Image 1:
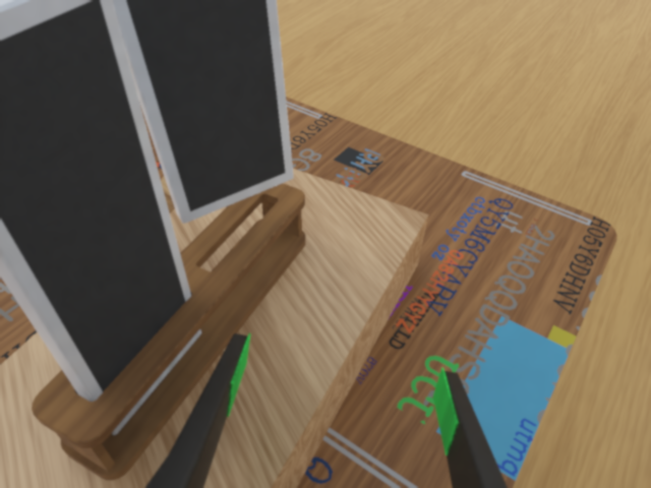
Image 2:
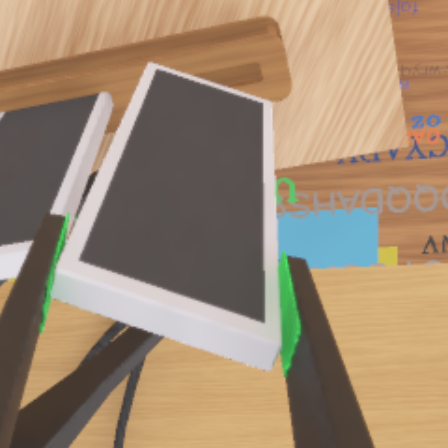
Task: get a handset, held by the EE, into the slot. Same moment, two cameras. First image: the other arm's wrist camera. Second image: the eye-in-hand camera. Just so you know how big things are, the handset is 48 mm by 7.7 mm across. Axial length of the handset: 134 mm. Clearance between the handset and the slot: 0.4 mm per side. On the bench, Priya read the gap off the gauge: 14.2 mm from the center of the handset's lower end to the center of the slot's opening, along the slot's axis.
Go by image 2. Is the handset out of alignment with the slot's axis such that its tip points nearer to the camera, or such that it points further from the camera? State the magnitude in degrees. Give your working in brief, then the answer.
Tip at [207, 90]
50 mm back along its center line: [196, 146]
If it were straight, that would be at [204, 150]
The difference has a component of 2.7 px nearer to the camera
At about 2.94 px/mm, that's 2.7 / 2.94 = 0.9 mm
Its tail end leans asin(0.9 / 50) = 1° that way, so its tip points further from the camera
So: 1 degree further

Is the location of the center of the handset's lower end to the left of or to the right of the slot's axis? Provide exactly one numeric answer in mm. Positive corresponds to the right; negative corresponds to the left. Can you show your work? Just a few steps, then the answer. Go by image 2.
Tip at [207, 90], slot at [199, 83]
Gap along the axis ≈ 14.2 mm
Pushed straight in, it lands at [207, 76]
Its miss has a component of 8.1 px to the right
Scale that way ≈ 2.58 px/mm
Offset = 8.1 / 2.58 = 3.1 mm
So: 3.1

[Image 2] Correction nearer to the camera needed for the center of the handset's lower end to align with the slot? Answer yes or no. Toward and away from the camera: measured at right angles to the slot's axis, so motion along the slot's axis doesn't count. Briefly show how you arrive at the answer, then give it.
Image 2: tip at [207, 90], slot at [199, 83]
Image 1: tip at [237, 196], slot at [239, 229]
Let g be the gap along the axis, d the offset away from image 2's camera, and s the offset to the right in image 2
s ≈ 3.1 mm
In image 2 it looks 2.2 mm out along the axis: 0.36 g + 0.93 d - 0.01 s = 2.2
In image 1 it looks 13.3 mm out along the axis: 0.73 g - 0.57 d + 0.39 s = 13.3
Solving: g = 14.2 mm, d = -3.1 mm
So: no

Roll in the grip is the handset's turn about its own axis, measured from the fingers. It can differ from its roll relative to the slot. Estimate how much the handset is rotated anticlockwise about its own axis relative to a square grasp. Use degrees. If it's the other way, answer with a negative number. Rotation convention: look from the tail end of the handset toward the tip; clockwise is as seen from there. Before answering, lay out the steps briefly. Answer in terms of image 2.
Across its tip, its midline runs from [147, 70] to [267, 109]
Square in the fingers, that would run from [145, 77] to [269, 103]
So it's rolled about 6° clockwise
So: -6

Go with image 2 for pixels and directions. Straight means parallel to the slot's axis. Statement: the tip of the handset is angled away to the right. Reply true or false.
true

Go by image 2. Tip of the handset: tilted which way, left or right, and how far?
3° to the right

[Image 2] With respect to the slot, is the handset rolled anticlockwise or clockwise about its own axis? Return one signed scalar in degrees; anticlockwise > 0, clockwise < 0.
-30

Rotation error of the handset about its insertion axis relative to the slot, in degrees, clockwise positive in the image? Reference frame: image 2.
+30

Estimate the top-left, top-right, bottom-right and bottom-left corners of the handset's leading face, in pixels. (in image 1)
[178, 214], [285, 170], [292, 178], [184, 223]

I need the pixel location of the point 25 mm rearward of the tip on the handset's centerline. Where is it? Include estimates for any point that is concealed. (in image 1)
[226, 143]

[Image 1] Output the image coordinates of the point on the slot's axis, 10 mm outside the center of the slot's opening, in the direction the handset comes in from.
[237, 211]

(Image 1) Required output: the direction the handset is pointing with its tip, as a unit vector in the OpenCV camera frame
[0.03, 0.68, 0.73]

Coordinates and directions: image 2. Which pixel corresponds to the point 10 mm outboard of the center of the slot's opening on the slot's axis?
[198, 93]

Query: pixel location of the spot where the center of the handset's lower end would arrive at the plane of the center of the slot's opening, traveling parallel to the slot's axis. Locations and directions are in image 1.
[240, 222]

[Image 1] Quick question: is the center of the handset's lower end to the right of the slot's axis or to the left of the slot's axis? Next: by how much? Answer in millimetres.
0.8 mm right

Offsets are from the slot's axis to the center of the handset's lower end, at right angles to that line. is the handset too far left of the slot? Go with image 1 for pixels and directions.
no

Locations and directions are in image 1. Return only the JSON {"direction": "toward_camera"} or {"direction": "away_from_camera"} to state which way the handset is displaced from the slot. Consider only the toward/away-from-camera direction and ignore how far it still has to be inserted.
{"direction": "away_from_camera"}

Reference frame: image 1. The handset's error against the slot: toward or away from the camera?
Away

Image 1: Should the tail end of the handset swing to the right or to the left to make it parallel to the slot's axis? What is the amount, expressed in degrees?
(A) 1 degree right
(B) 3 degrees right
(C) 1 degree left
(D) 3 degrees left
B
